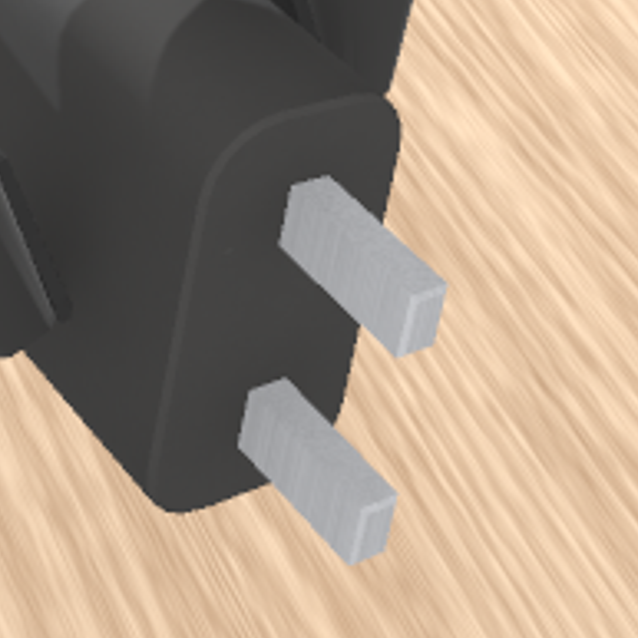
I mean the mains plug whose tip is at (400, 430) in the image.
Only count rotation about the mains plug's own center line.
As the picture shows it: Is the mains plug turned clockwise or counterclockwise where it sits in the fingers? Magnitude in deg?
27° clockwise
